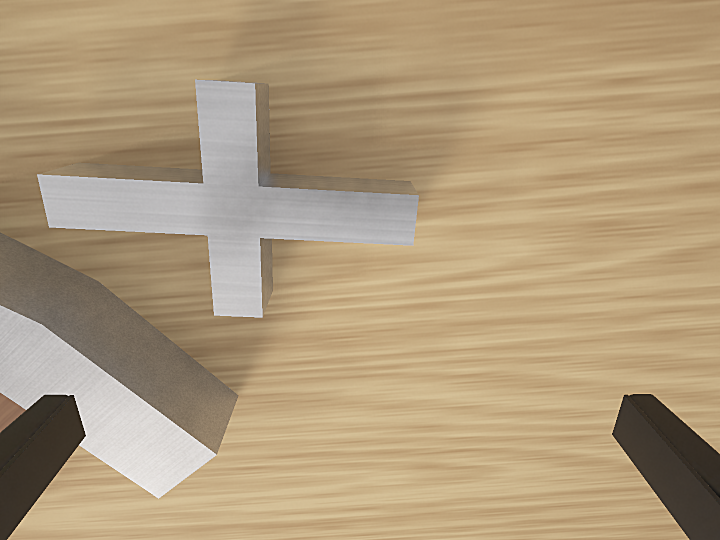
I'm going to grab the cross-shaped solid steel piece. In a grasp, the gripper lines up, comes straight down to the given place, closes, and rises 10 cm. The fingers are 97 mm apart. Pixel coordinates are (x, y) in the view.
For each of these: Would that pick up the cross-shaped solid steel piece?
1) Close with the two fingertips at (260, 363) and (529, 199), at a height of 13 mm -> No.
